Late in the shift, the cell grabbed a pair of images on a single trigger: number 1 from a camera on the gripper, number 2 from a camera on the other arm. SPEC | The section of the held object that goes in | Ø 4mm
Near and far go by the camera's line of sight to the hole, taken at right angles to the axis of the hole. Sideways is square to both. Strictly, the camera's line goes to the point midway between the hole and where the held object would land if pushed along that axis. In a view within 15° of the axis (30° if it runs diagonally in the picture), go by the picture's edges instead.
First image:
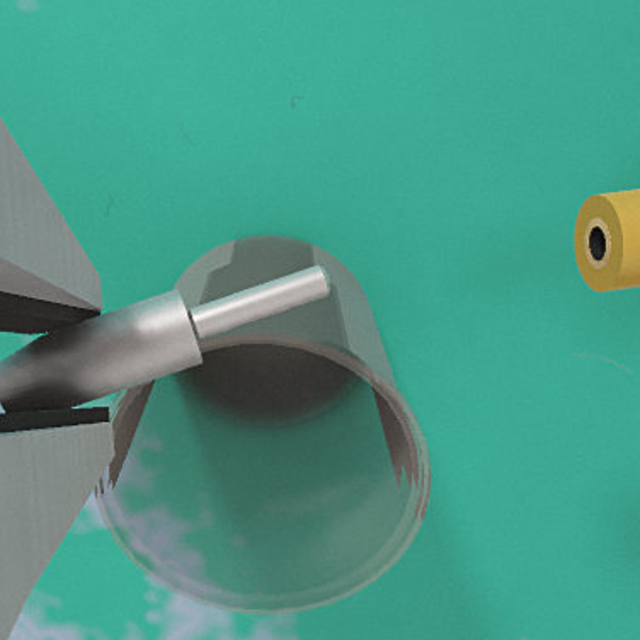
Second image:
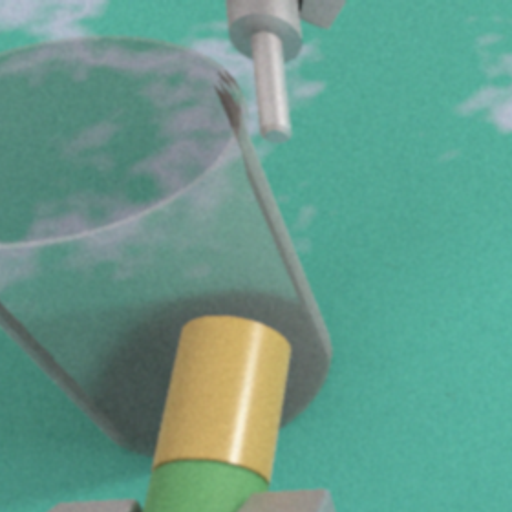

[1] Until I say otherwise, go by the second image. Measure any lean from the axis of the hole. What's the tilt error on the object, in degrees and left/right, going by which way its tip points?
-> 11° right
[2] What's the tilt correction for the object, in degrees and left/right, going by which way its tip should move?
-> 11° left
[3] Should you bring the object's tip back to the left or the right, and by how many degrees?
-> The left, 11°
